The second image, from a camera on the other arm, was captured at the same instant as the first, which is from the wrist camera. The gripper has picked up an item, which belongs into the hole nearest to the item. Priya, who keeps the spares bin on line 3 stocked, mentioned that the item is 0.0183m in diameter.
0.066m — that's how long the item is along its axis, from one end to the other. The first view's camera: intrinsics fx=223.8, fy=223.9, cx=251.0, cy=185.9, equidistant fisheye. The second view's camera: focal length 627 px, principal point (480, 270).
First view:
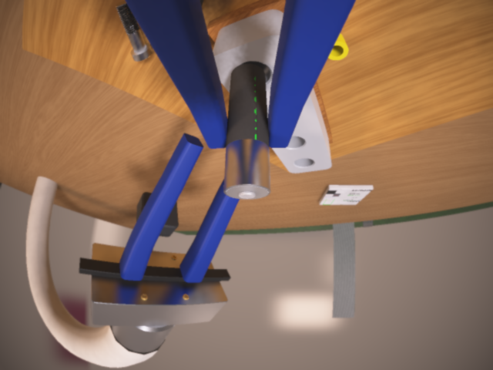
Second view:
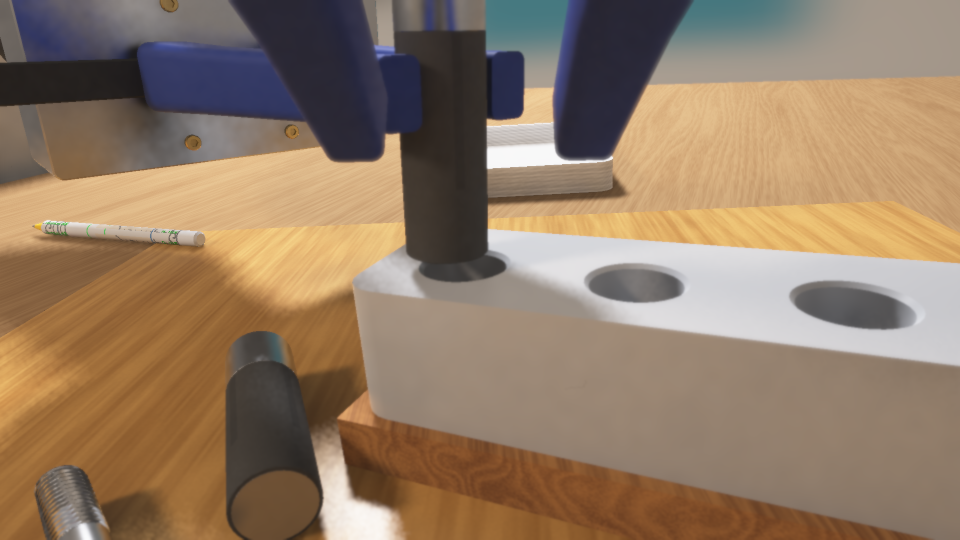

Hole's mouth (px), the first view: (253, 75)
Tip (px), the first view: (248, 76)
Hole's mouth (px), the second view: (464, 264)
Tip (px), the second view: (447, 251)
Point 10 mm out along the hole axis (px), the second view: (461, 222)
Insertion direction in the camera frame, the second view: [0.06, 0.93, 0.36]
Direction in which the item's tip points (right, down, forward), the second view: [0.01, 0.94, 0.35]
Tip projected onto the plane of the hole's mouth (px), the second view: (448, 265)
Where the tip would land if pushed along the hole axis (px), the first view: (248, 72)
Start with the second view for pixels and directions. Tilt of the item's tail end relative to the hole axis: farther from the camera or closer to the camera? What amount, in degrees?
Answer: 1° farther
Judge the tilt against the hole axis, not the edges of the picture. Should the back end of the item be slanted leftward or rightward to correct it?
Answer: It should be slanted leftward.
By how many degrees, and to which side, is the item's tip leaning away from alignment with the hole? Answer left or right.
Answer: 3 degrees, left
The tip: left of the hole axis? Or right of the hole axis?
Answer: Left
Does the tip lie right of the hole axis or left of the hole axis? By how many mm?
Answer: 3.6 mm left
